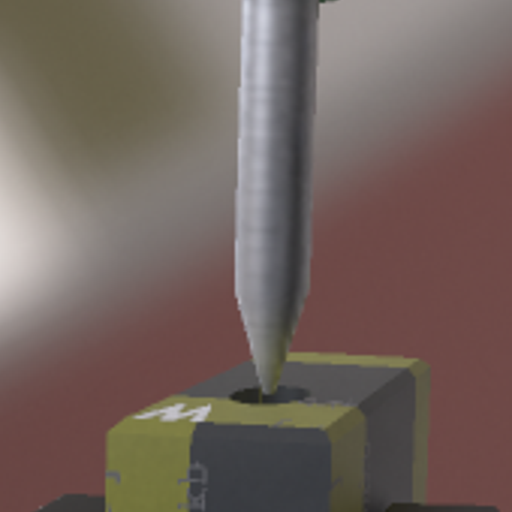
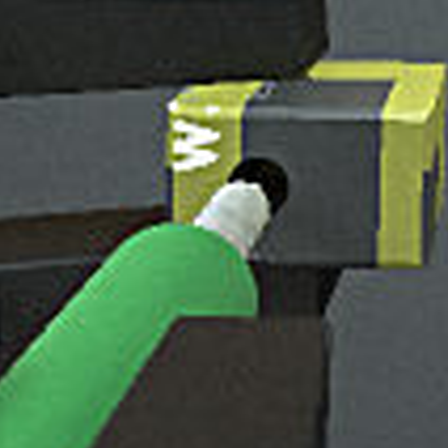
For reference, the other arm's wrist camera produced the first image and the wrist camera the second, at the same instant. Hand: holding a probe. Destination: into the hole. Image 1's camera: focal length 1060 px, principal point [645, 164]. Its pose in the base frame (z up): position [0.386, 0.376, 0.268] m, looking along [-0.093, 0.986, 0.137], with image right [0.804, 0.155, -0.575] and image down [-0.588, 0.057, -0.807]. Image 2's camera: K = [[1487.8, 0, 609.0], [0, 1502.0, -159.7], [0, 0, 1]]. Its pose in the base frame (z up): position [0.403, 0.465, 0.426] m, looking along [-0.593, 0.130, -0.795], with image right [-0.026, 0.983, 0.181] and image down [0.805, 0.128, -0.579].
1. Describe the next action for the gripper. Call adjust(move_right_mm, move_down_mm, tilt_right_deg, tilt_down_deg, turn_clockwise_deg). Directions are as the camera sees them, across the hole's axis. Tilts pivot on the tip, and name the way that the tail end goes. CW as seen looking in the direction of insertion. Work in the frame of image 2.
adjust(0.2, 0.1, 0, 0, 0)
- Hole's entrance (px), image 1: [270, 395]
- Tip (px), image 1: [269, 393]
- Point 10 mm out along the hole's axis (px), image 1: [275, 268]
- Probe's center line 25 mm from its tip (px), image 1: [279, 74]
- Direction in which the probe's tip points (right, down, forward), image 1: [-0.04, 1.00, 0.02]
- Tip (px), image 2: [255, 187]
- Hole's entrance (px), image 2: [258, 187]
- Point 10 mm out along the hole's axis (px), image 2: [238, 216]
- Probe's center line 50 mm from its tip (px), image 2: [116, 391]
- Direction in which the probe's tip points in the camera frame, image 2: [-0.05, -0.04, 1.00]
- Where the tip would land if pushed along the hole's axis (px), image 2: [256, 187]
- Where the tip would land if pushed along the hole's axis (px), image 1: [269, 395]

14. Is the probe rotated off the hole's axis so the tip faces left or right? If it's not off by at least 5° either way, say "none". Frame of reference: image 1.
none
